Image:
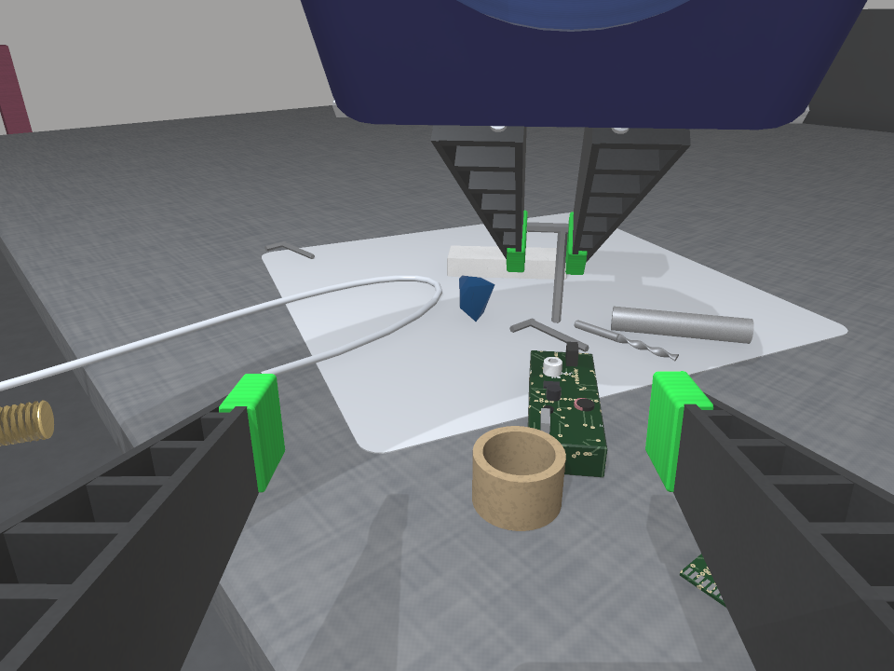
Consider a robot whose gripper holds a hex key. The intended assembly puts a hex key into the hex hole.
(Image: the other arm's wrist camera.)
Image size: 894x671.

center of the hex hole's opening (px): [553, 360]
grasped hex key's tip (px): [555, 321]
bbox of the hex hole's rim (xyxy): [547, 358, 558, 363]
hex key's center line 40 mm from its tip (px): [562, 233]
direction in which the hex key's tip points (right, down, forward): [0.01, 0.90, 0.44]
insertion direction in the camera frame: [0.01, 0.90, 0.44]
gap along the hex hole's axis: 18.8 mm
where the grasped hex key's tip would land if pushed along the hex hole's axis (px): [553, 359]
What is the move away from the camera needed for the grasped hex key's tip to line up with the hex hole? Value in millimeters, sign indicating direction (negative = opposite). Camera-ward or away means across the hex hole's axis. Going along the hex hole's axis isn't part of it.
-1.2
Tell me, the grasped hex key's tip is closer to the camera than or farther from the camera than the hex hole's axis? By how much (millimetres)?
farther, 1.2 mm
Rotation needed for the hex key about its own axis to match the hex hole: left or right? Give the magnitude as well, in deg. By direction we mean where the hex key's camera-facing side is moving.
Unclear from this view: somewhere between 8 deg left and 41 deg right. I'd look again from closer, or from another side.
